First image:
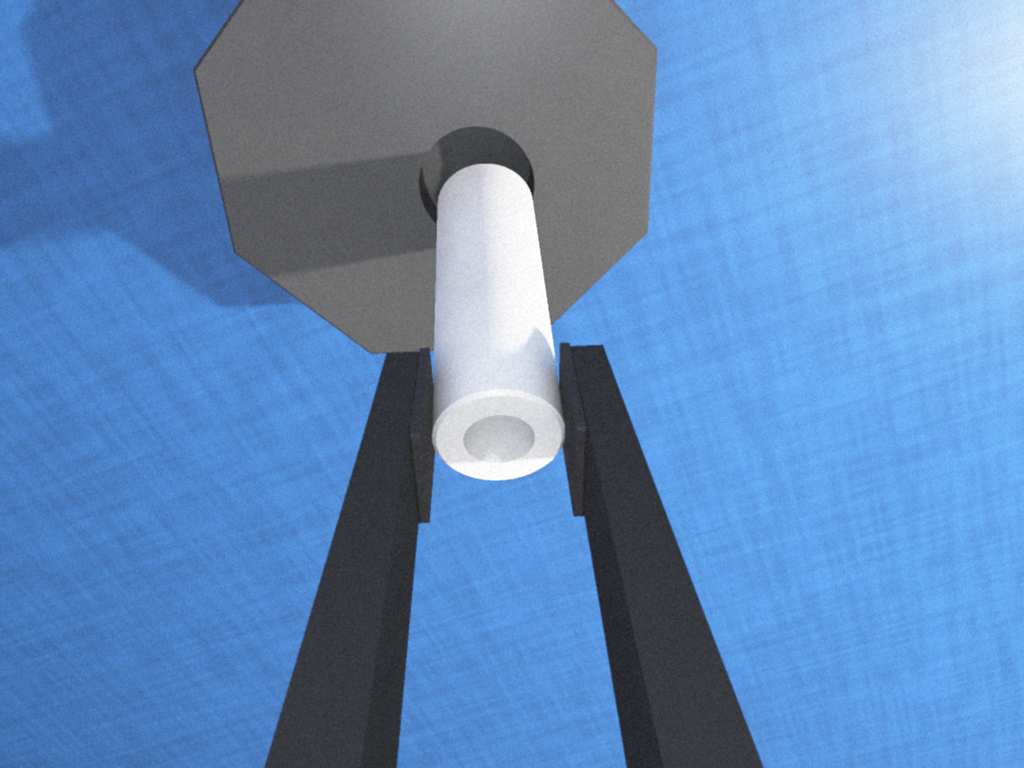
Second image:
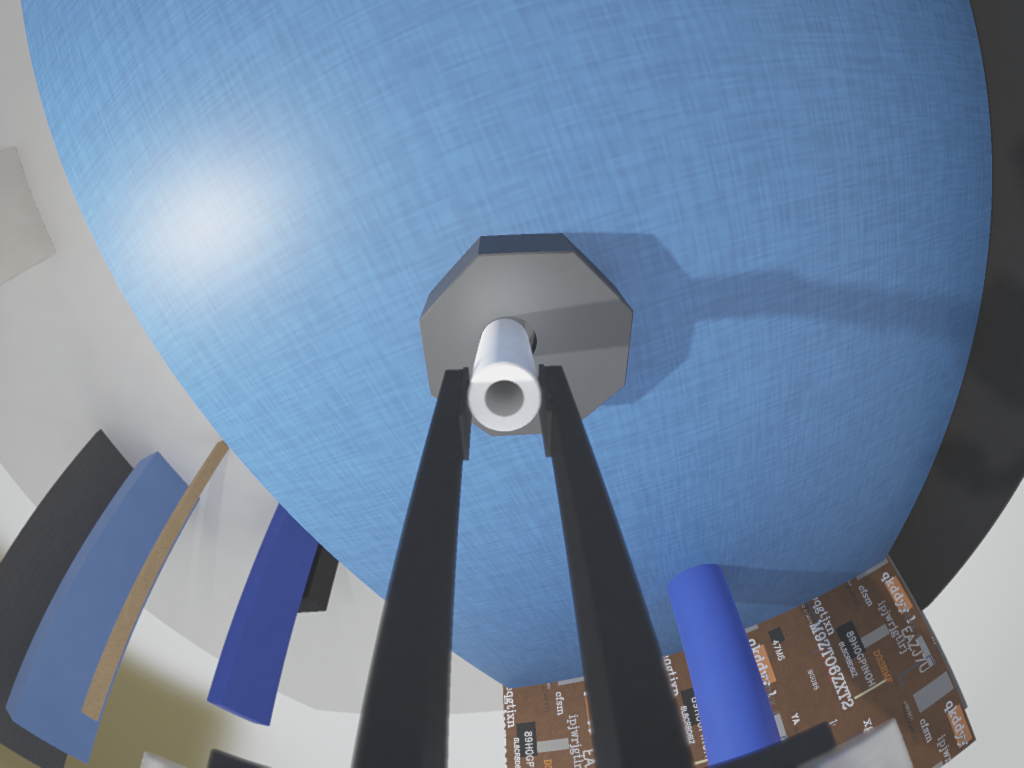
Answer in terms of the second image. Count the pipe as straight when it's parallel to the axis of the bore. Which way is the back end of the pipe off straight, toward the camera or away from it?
Toward the camera, by 14.0°.
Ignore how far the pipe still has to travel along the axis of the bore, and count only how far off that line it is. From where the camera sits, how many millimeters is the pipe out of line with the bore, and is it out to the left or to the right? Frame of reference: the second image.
1.8 mm, to the left
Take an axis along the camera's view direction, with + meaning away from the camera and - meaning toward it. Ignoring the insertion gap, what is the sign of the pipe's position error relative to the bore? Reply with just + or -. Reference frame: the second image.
-
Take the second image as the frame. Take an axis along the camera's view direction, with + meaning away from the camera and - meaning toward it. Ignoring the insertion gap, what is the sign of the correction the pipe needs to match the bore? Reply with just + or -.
+
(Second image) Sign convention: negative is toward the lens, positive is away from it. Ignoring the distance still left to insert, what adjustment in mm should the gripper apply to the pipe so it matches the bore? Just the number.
3.6
